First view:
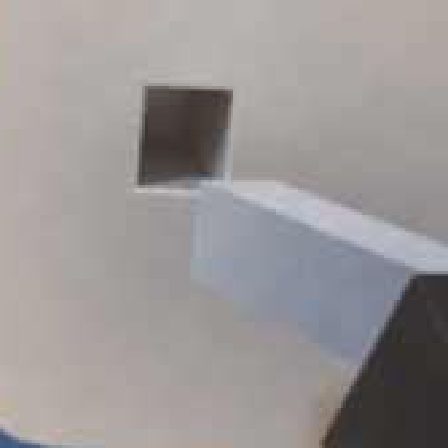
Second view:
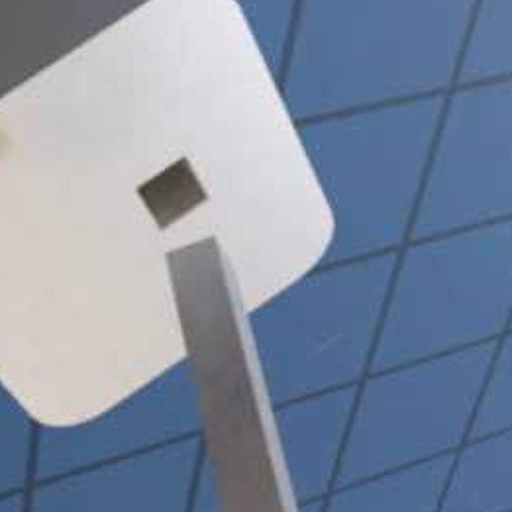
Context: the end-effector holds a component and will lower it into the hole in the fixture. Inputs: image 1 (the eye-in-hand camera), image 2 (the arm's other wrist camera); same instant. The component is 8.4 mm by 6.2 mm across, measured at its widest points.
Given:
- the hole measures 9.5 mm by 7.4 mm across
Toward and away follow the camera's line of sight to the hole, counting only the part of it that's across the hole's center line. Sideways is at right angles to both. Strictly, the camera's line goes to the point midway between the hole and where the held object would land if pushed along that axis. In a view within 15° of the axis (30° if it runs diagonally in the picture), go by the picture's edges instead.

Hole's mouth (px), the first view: (184, 139)
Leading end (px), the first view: (232, 229)
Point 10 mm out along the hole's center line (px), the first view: (199, 159)
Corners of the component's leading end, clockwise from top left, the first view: (200, 180), (274, 180), (264, 278), (190, 278)
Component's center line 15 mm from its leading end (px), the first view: (327, 272)
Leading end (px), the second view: (200, 262)
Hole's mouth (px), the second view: (173, 194)
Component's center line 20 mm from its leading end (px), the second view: (236, 412)
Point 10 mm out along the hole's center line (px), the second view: (210, 245)
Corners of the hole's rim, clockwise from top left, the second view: (136, 189), (185, 156), (208, 199), (161, 230)
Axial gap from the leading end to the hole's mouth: 15.0 mm
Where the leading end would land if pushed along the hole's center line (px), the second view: (144, 183)
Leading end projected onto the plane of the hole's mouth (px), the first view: (208, 194)

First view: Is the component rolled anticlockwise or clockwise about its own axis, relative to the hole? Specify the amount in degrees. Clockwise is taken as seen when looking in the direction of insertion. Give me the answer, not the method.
0 degrees

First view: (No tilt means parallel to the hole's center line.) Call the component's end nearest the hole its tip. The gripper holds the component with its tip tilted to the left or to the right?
The tip is tilted to the left.

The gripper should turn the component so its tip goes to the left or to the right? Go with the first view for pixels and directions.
So the tip goes to the right.

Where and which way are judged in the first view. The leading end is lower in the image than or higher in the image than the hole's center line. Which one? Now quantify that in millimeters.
4.9 mm lower

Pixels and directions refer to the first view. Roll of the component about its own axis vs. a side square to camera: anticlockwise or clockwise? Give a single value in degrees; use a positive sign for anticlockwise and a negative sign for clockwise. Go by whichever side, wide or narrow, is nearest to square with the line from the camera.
23
